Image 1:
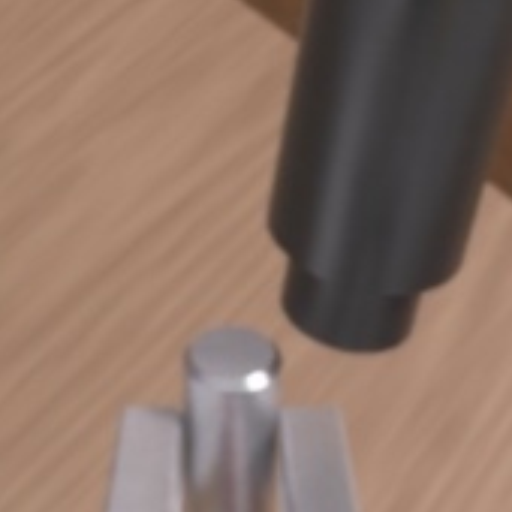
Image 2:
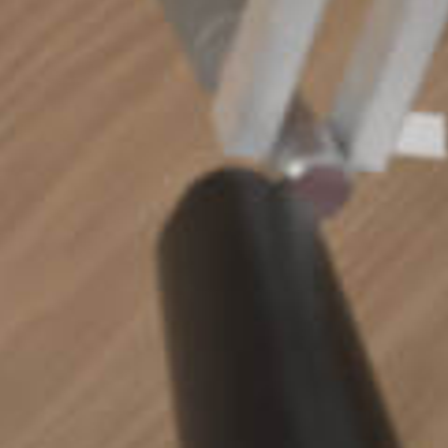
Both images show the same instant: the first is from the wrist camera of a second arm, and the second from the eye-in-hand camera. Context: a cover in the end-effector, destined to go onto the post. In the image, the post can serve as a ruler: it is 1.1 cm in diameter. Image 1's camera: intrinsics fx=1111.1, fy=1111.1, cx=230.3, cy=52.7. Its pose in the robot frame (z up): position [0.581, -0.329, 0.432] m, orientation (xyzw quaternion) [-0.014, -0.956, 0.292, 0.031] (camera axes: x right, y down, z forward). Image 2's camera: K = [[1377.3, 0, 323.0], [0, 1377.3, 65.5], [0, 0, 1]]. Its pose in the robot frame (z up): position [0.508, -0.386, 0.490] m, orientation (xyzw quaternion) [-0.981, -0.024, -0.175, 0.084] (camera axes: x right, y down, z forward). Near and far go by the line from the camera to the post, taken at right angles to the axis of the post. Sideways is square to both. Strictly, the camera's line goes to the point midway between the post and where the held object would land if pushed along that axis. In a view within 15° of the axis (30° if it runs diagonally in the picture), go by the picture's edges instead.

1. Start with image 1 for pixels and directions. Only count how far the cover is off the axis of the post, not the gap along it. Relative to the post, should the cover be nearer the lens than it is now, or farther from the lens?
Nearer
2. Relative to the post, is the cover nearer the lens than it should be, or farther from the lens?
Farther
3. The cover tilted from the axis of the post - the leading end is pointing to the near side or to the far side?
Far side
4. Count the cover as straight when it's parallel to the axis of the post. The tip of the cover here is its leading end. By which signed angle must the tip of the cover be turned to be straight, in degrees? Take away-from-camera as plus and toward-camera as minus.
-2°
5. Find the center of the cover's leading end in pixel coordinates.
[346, 310]
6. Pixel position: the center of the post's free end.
[232, 351]
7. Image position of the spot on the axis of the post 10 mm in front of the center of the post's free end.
[234, 273]
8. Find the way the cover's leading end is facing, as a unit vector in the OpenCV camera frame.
[-0.14, 0.90, 0.42]
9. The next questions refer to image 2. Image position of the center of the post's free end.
[318, 193]
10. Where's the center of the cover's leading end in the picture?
[231, 217]
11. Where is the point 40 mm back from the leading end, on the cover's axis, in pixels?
[273, 390]
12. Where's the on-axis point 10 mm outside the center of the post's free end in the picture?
[340, 230]
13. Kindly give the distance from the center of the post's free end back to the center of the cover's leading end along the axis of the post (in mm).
3.3 mm
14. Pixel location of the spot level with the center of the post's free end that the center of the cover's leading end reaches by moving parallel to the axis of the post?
[225, 204]
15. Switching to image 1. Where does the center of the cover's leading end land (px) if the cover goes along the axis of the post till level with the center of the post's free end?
[344, 334]
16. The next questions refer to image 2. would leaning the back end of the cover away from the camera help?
yes
